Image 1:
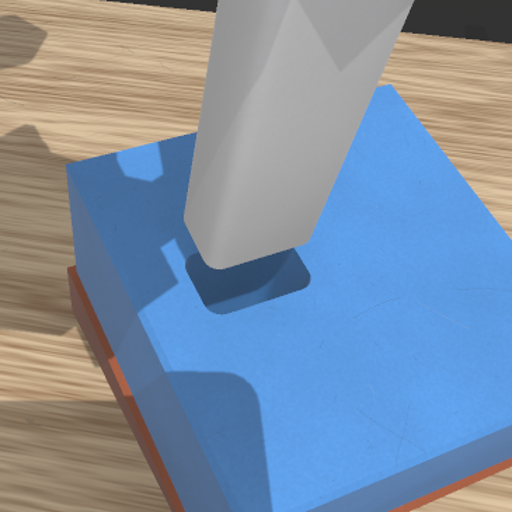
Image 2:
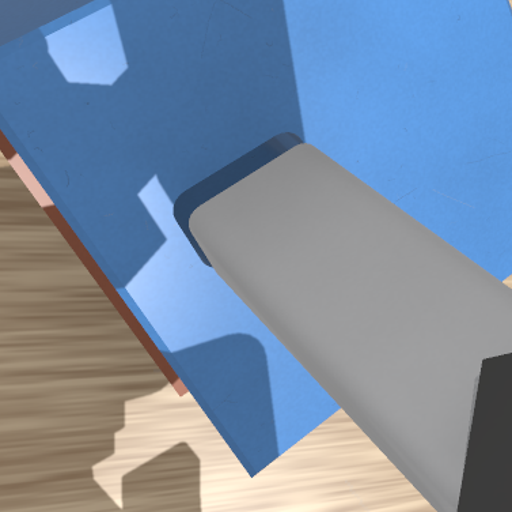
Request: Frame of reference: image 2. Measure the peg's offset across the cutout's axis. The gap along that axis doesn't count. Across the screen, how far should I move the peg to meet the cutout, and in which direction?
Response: 1.6 mm to the right

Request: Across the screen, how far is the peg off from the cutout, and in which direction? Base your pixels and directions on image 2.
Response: 1.6 mm to the left

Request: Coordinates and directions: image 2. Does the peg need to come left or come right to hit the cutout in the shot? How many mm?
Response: Right, 1.6 mm

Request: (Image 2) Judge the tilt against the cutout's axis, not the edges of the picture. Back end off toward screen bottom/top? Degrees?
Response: Toward screen bottom, 3.4°

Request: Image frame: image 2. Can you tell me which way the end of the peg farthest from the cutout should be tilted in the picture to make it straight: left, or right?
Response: Left

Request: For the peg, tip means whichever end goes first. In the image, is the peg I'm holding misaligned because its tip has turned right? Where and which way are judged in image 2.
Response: No

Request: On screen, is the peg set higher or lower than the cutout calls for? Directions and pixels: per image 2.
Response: higher

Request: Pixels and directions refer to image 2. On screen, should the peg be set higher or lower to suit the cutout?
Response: lower
